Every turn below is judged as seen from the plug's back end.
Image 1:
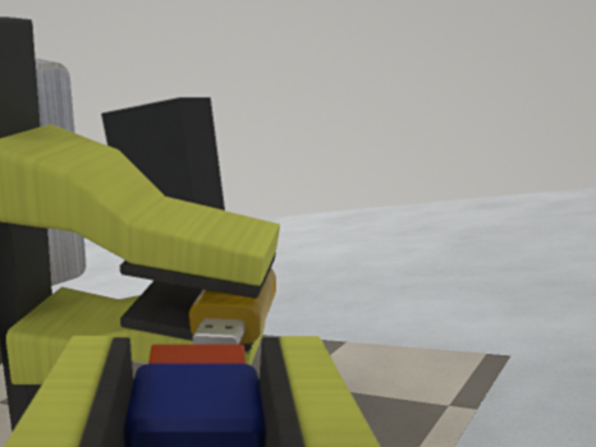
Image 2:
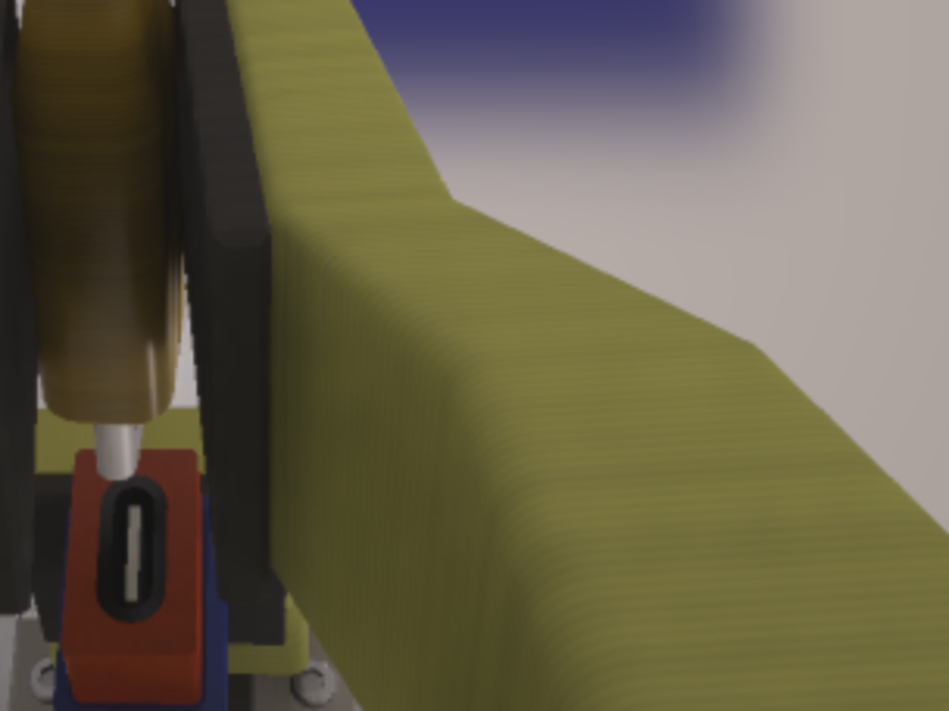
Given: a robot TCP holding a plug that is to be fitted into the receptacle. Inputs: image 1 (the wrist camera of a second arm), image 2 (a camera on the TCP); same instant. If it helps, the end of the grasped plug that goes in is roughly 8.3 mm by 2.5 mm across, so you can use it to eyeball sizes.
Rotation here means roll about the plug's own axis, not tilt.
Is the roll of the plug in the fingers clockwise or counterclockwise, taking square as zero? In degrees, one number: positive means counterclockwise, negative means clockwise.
-9
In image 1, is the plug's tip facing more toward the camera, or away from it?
toward
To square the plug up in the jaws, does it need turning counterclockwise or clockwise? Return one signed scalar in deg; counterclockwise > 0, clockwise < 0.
9
